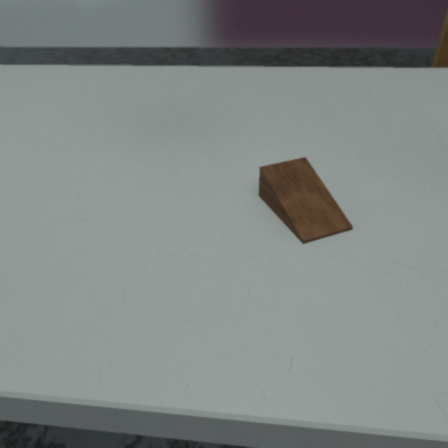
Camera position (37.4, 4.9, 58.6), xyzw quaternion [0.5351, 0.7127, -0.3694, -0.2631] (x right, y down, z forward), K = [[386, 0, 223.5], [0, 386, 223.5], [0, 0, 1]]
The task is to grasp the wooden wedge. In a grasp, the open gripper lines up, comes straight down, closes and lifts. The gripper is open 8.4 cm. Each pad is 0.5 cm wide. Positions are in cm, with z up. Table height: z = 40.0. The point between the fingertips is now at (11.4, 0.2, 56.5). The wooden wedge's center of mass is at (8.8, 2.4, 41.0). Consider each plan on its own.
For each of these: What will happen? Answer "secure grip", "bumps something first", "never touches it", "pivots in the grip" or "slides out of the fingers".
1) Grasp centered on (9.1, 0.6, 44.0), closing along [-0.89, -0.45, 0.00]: never touches it
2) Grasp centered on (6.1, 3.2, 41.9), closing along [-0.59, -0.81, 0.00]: slides out of the fingers
